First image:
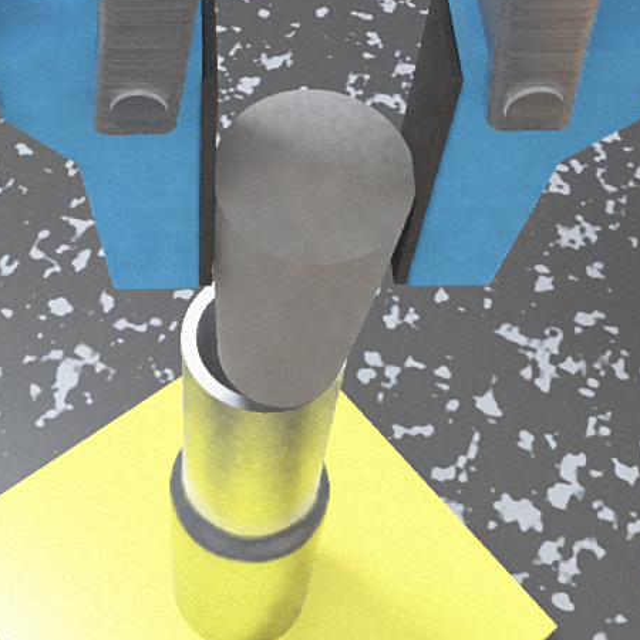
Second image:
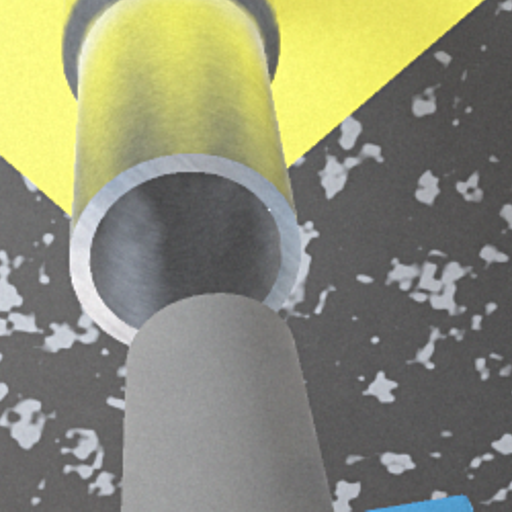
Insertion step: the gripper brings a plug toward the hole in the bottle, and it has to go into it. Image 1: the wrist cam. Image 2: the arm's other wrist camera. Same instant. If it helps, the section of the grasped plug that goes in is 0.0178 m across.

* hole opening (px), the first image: [265, 337]
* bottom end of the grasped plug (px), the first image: [281, 347]
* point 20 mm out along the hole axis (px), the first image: [273, 252]
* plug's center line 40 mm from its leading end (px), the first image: [312, 184]
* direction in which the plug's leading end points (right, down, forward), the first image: [-0.01, 0.44, 0.90]
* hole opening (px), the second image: [186, 256]
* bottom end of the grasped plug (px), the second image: [211, 360]
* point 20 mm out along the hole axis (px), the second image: [195, 378]
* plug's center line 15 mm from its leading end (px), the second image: [223, 480]
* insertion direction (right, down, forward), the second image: [-0.15, -0.33, 0.93]
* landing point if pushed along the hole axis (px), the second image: [207, 310]
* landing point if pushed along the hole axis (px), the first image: [277, 379]

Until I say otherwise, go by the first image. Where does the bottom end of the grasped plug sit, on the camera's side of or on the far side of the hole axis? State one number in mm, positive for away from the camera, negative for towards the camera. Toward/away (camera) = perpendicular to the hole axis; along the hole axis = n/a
-6.1

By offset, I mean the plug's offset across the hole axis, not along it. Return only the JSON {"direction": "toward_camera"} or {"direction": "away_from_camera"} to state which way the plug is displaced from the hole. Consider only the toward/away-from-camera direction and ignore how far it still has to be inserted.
{"direction": "toward_camera"}

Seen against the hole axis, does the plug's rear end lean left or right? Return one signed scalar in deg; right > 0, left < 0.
+1

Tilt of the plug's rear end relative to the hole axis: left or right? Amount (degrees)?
right, 1 degree

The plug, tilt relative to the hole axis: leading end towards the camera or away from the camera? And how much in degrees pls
away, 7 degrees

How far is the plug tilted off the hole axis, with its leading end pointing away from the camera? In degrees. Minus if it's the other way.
+7

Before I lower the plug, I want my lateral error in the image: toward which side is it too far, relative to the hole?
The right.

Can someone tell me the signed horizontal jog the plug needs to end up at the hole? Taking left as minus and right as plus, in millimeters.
-2.2 mm

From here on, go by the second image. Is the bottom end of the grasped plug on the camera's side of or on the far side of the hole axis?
far side

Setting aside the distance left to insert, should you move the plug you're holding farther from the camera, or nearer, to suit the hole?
Nearer
